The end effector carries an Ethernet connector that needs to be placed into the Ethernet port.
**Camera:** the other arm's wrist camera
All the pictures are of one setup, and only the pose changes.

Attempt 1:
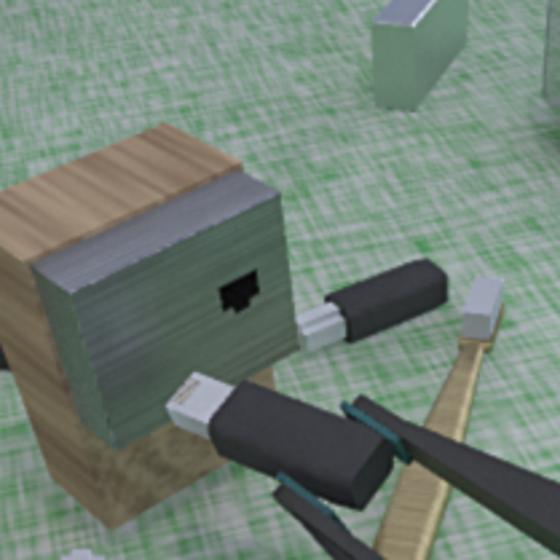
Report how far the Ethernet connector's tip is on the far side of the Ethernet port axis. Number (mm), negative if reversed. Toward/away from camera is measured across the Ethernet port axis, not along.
-8.7
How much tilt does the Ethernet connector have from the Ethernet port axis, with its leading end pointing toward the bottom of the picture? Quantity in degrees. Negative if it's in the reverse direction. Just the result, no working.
11
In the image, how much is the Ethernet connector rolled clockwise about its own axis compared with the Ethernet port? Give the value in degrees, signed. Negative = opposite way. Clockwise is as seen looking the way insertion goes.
-13
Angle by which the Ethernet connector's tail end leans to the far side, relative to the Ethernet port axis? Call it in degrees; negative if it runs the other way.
8
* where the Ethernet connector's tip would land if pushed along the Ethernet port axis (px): x=155, y=377

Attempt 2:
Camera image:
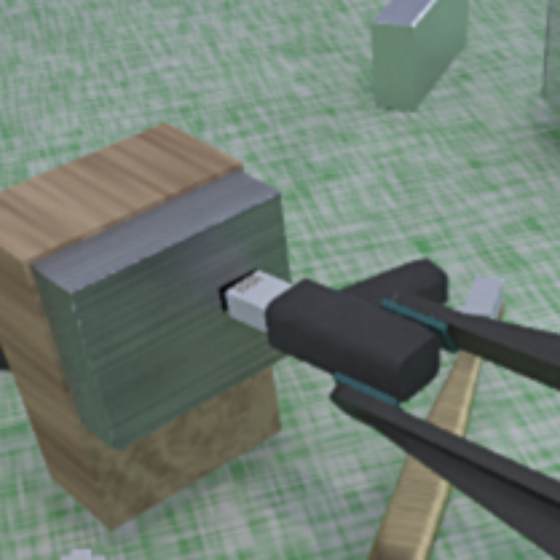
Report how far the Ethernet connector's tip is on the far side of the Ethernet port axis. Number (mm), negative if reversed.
0.0
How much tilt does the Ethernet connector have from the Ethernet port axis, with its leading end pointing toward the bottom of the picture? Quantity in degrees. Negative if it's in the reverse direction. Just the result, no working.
6
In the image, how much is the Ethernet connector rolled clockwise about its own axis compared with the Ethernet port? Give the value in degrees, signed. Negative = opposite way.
0
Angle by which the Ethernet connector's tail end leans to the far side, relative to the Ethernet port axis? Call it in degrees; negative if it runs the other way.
6
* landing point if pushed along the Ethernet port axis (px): x=239, y=290

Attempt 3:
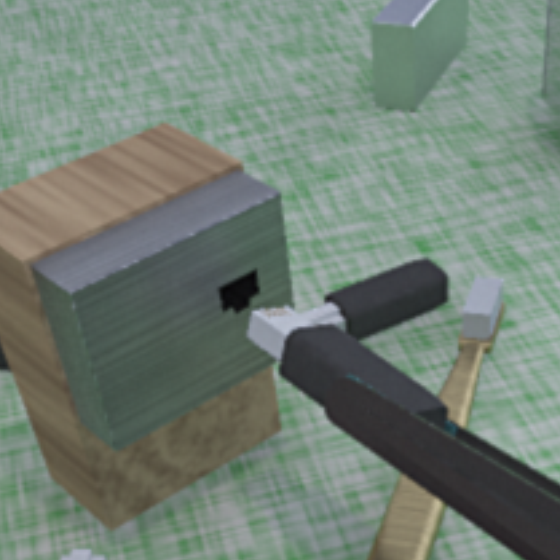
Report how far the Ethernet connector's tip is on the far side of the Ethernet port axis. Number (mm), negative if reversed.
3.2
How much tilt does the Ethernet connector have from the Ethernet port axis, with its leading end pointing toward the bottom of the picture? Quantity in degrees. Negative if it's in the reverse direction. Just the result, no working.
-3
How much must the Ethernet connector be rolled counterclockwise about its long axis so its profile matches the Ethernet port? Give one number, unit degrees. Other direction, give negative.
20
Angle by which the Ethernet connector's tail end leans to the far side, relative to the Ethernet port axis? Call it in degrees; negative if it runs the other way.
3
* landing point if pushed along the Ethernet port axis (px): x=242, y=305

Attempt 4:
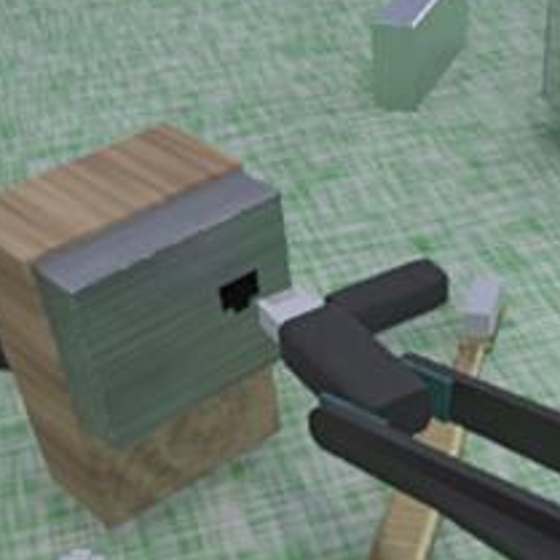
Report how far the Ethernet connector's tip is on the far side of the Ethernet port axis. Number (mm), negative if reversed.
3.2
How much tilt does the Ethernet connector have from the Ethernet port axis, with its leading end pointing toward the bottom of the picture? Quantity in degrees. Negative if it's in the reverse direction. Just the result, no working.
-7
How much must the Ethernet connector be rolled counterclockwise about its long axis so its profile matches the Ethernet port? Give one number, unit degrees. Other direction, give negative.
0
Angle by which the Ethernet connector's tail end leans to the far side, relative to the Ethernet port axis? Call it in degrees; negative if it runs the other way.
-7
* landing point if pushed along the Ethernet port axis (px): x=251, y=288

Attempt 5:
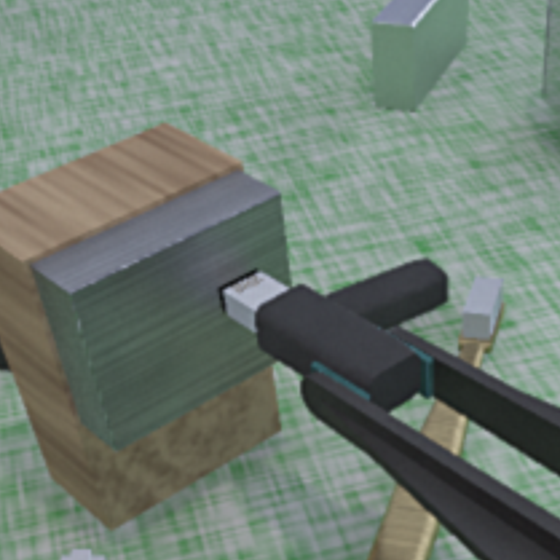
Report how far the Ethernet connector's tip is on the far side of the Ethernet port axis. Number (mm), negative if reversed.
0.0
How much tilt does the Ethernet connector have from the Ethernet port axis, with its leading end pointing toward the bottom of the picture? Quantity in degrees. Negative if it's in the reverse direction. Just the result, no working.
0
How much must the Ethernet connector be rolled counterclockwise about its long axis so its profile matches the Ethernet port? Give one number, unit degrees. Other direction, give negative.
0
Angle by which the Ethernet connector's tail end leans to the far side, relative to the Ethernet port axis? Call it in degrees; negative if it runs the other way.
0
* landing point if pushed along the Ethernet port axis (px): x=239, y=290

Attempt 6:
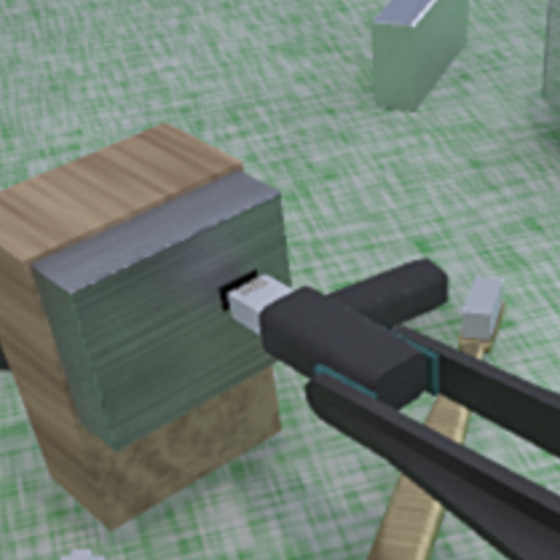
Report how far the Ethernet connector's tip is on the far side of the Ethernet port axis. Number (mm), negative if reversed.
0.1
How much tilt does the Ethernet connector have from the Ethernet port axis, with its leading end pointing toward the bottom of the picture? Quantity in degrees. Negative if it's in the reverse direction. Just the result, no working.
0
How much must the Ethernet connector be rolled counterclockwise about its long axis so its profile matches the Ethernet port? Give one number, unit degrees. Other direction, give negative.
0
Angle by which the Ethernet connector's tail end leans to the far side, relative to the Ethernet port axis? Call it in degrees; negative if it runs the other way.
-1
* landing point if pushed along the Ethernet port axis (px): x=239, y=290

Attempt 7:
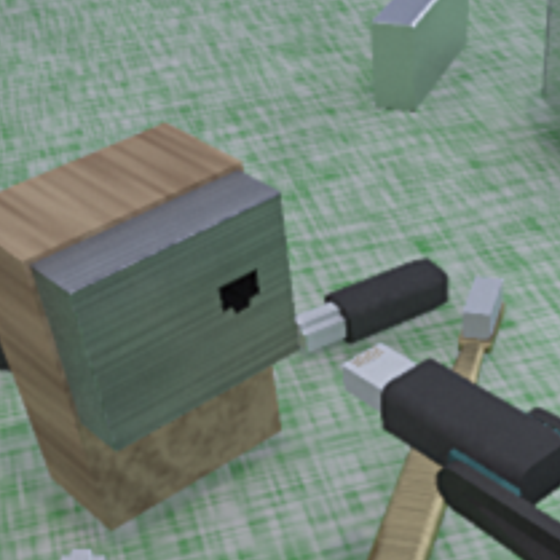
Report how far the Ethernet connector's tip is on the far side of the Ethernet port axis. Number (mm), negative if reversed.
0.1
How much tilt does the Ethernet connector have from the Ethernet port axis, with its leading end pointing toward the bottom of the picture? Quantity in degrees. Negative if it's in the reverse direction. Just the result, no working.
0
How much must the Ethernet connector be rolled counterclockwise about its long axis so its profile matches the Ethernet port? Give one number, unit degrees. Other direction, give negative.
0
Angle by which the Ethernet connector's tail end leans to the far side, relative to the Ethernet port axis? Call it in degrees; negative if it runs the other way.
0
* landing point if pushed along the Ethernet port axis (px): x=239, y=290

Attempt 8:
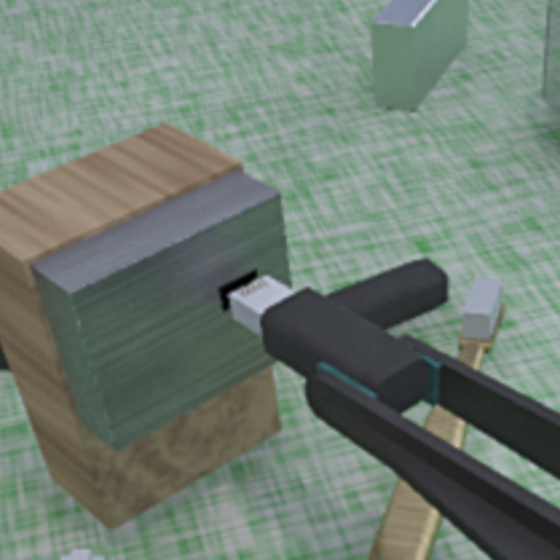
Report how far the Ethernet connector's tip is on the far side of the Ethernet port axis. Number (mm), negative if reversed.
-0.1
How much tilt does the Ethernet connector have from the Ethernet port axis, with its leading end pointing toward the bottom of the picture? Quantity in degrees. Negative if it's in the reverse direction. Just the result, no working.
0
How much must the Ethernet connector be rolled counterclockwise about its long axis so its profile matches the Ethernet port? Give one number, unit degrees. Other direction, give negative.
0
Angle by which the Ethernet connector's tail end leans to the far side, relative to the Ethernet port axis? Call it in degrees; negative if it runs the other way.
0
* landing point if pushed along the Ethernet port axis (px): x=239, y=290
